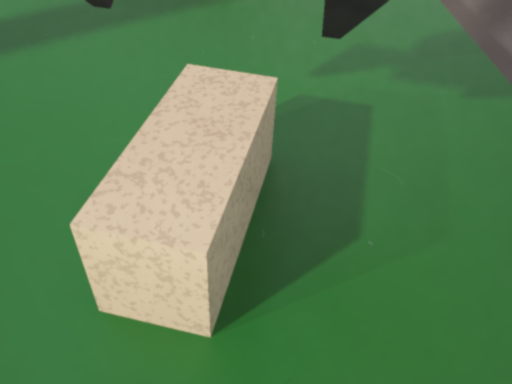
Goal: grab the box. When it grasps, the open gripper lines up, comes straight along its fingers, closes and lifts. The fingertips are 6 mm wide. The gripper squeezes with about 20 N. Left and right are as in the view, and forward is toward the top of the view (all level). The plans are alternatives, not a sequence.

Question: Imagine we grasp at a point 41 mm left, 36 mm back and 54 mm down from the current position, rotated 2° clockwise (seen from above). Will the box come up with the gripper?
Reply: No.

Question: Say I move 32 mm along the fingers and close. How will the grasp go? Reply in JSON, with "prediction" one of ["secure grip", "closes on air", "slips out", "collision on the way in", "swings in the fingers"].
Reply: {"prediction": "closes on air"}

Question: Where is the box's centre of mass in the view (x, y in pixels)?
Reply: (197, 182)
